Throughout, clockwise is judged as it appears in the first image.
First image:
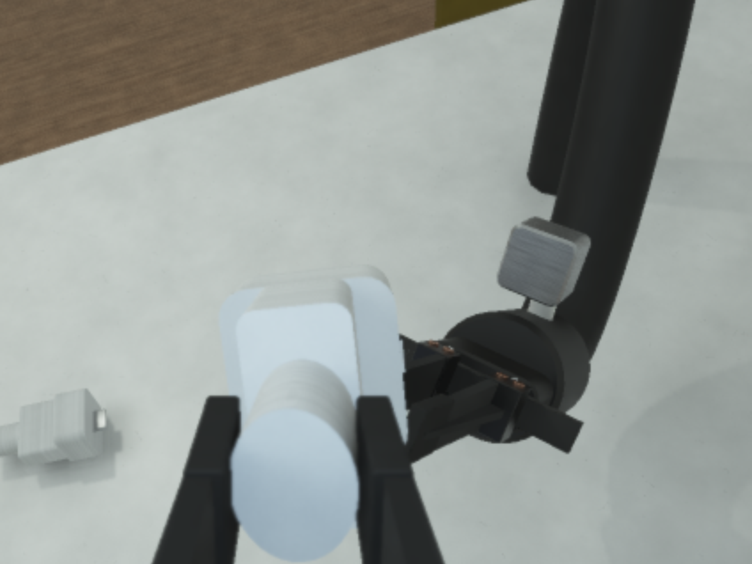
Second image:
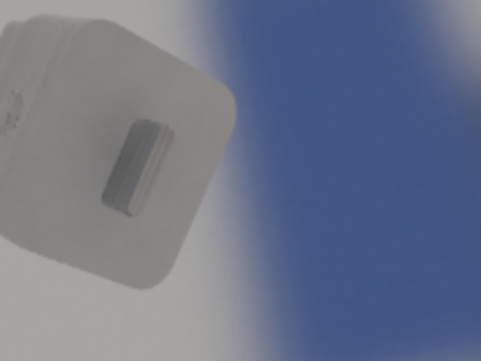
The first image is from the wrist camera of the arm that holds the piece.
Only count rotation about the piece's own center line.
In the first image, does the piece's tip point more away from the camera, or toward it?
away
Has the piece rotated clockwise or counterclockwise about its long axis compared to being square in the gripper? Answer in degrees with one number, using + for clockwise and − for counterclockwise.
-7
